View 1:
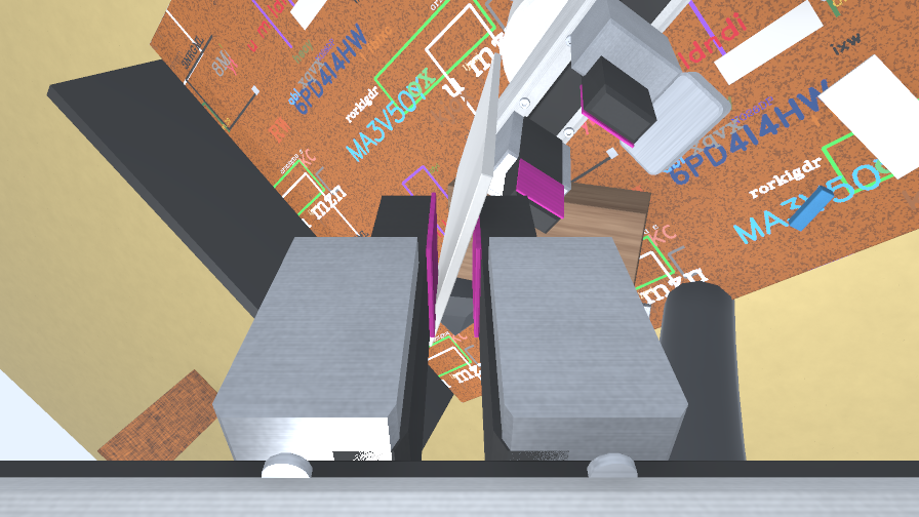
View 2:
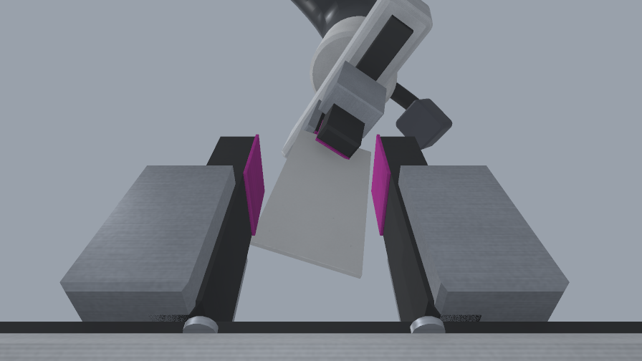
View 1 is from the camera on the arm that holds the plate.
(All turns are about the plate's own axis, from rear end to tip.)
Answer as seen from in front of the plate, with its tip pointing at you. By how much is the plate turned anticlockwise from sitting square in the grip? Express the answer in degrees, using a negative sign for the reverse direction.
16
